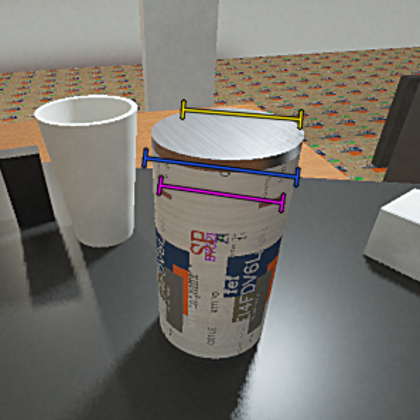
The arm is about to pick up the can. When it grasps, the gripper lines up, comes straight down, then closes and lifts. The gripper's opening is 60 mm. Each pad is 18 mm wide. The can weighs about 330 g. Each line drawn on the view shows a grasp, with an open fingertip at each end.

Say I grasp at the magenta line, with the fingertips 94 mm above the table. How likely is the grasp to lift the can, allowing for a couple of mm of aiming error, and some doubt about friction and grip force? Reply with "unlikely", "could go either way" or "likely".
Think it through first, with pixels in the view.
Open fingertips: [160, 185] and [282, 202]
Way in: a finger hits the can at [162, 122].
Answer: unlikely
